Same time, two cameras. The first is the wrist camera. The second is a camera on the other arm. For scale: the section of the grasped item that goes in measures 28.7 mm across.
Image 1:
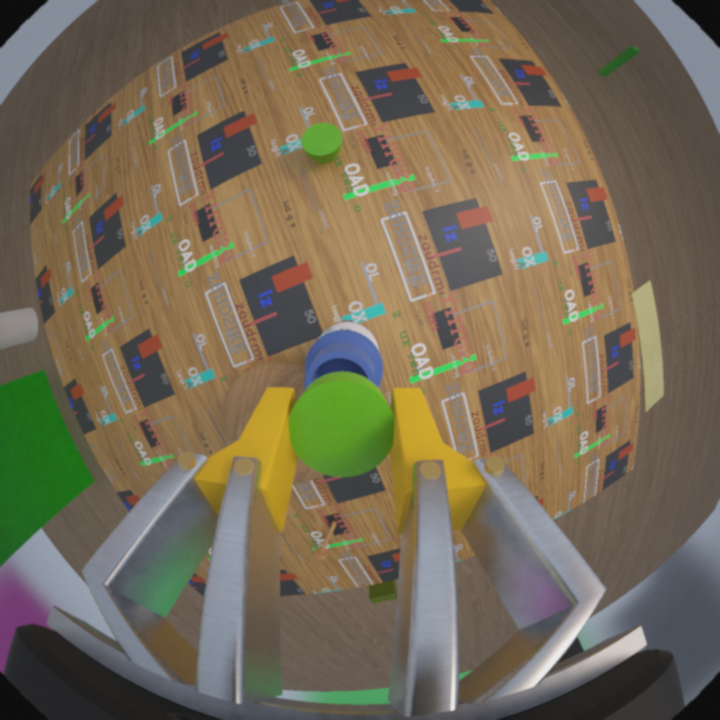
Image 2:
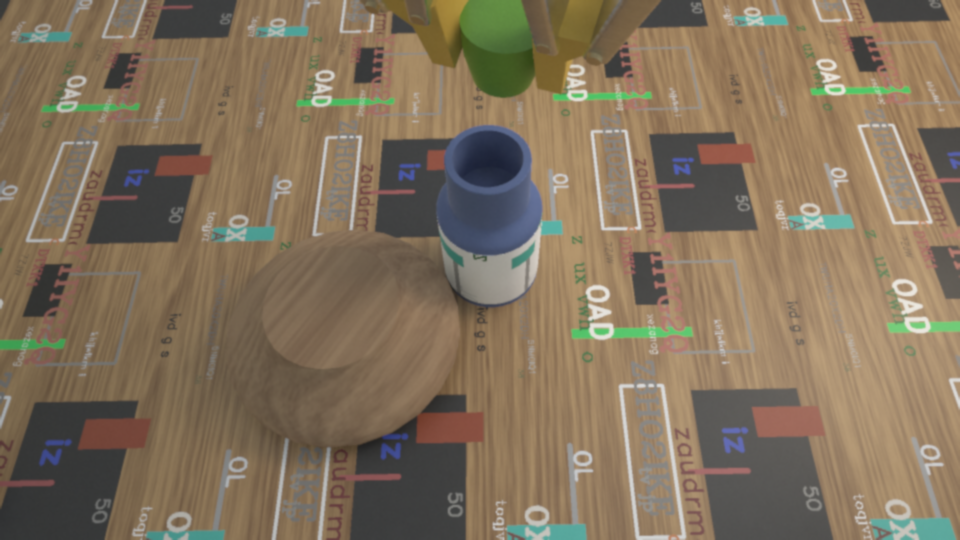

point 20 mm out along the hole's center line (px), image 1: (336, 401)
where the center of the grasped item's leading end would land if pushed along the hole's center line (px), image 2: (502, 146)
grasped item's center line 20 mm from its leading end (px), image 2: (504, 31)
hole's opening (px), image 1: (339, 386)
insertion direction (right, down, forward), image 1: [0.00, -0.22, 0.98]

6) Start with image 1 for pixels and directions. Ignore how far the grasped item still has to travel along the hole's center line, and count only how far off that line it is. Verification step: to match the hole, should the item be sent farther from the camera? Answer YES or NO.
YES

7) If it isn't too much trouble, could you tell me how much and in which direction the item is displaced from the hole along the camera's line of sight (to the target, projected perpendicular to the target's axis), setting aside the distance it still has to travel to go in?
8.2 mm toward the camera
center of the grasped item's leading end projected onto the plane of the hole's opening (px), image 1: (347, 372)
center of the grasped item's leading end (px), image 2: (502, 74)
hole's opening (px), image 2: (487, 158)

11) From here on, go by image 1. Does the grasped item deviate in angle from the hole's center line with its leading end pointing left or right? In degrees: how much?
left, 2°

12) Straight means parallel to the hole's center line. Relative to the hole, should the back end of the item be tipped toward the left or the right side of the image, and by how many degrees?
Toward the left side, 2 degrees
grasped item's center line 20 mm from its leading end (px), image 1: (342, 425)
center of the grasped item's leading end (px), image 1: (343, 401)
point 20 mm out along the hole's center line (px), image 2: (486, 125)
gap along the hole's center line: 40.8 mm
